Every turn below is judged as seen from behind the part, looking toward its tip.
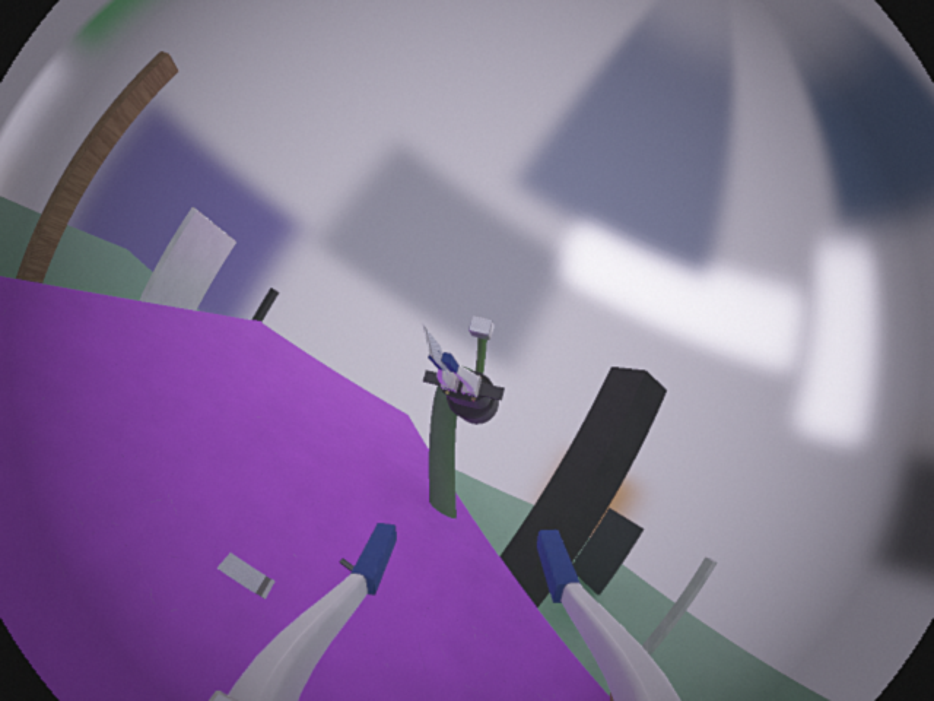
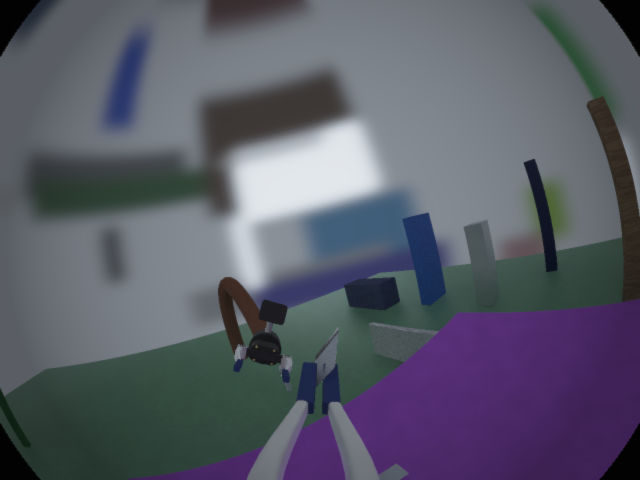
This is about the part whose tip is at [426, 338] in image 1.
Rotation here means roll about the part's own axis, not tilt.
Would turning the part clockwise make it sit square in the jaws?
No
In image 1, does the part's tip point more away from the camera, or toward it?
Toward
